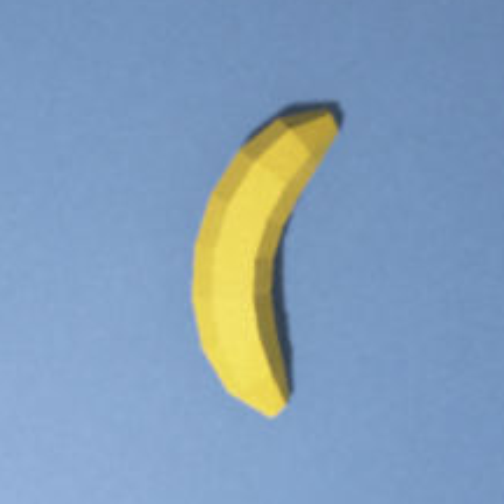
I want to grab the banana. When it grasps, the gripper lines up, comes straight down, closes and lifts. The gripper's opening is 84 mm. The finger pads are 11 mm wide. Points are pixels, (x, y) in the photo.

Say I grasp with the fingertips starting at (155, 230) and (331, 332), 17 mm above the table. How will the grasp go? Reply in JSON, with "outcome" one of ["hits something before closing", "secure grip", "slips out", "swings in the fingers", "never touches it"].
{"outcome": "slips out"}
